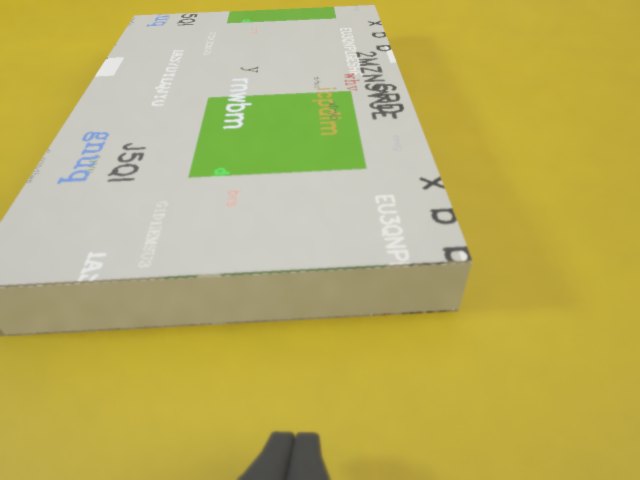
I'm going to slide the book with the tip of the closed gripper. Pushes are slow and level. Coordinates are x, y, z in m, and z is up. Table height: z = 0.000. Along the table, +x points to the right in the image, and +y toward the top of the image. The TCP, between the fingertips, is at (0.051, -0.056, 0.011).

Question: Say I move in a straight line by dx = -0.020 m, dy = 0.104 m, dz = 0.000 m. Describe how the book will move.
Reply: It slides along with almost no turn.
